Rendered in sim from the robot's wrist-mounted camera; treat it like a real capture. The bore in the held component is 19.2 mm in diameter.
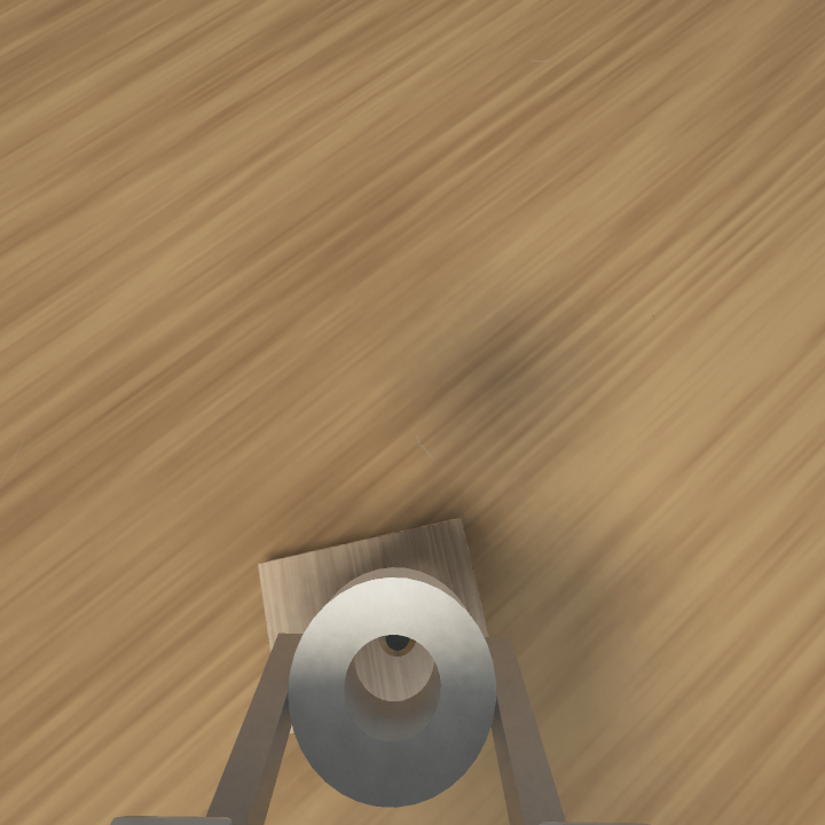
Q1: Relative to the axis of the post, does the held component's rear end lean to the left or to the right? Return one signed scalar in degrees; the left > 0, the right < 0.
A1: 0
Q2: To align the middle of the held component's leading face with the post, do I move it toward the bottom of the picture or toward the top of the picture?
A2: up
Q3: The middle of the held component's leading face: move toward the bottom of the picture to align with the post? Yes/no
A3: no
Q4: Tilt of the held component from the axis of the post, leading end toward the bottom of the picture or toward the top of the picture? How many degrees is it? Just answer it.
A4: 0°
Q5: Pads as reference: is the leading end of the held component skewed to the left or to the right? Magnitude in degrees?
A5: 0°
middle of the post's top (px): [397, 637]
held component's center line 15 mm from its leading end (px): [393, 678]
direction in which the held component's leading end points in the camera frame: [-0.02, 0.22, 0.98]
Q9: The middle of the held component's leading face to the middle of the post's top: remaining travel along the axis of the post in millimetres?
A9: Hard to tell from nearly end-on: roughly 8 to 23 mm. A look from the side would settle it.
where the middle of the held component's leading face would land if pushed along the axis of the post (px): [395, 643]
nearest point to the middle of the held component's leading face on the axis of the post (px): [396, 650]
